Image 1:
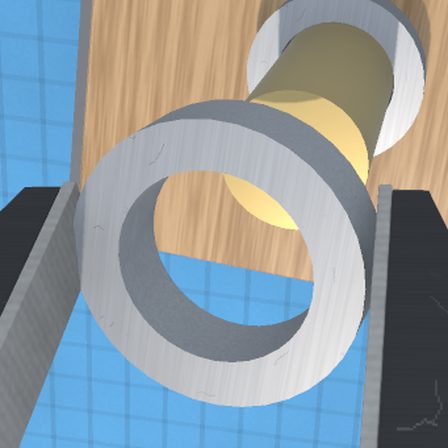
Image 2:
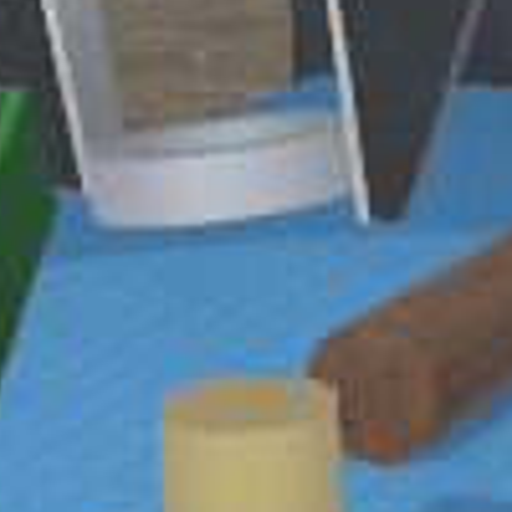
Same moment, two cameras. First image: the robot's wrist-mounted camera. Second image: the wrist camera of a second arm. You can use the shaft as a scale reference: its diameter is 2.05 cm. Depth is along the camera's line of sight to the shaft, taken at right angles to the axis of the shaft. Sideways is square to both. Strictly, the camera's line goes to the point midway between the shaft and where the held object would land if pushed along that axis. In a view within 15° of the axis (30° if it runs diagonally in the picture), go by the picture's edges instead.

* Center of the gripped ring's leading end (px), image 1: [242, 238]
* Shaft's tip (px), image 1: [293, 161]
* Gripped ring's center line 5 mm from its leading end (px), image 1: [224, 258]
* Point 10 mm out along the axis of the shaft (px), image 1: [278, 192]
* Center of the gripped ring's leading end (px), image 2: [235, 198]
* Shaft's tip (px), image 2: [248, 402]
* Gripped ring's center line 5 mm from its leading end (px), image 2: [229, 156]
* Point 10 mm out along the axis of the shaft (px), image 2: [245, 320]
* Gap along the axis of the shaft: 24.3 mm
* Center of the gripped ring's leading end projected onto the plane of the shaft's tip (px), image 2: [244, 399]
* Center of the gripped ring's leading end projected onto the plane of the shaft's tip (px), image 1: [287, 155]
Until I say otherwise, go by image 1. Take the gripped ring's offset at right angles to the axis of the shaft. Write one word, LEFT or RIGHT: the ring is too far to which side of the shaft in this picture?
LEFT
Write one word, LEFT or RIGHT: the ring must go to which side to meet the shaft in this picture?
RIGHT
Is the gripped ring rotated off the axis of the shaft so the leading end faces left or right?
Right
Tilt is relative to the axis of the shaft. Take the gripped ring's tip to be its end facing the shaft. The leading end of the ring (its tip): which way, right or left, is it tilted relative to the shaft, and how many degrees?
Right, 8°
